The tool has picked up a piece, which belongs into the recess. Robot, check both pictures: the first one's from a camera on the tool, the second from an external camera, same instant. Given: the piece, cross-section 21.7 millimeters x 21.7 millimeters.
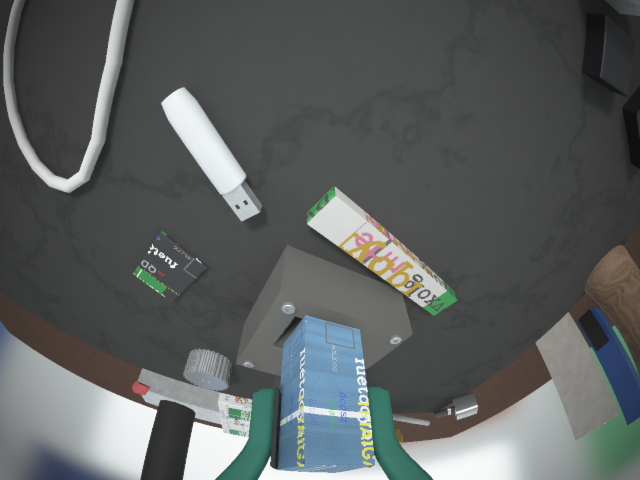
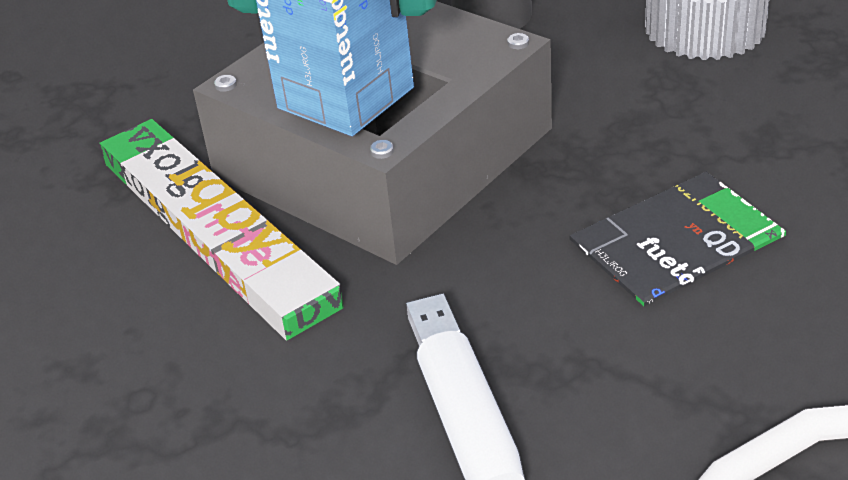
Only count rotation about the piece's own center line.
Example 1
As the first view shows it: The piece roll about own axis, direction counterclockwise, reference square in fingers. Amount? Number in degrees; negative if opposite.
-26

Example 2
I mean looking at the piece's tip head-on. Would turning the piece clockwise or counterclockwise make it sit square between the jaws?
clockwise

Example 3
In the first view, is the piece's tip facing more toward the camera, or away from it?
away

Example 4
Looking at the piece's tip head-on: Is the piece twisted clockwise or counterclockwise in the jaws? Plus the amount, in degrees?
counterclockwise, 26°
